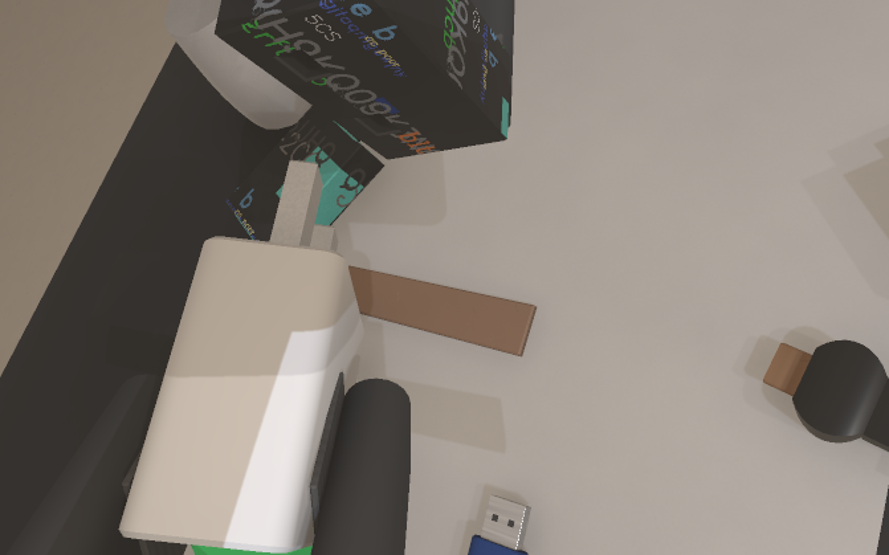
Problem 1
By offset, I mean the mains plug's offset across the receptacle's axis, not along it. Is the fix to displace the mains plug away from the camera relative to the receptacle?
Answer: Yes
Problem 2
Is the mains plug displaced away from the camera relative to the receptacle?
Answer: No
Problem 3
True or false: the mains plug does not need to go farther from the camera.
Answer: False
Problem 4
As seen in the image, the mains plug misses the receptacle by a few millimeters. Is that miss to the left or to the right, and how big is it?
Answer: To the left, 2.0 mm
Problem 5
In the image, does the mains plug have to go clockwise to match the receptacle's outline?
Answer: No.
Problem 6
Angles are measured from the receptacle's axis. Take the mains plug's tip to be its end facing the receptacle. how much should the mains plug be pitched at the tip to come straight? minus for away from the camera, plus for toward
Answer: +5.9°
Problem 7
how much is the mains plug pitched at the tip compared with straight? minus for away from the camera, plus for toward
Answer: -5.9°
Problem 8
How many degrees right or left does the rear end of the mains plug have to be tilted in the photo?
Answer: 3.9° right.
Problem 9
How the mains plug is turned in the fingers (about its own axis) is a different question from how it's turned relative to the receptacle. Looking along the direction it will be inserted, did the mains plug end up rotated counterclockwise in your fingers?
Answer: No
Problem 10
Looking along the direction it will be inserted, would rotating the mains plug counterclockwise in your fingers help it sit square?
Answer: Yes
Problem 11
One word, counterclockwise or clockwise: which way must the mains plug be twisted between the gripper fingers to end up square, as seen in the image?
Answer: counterclockwise
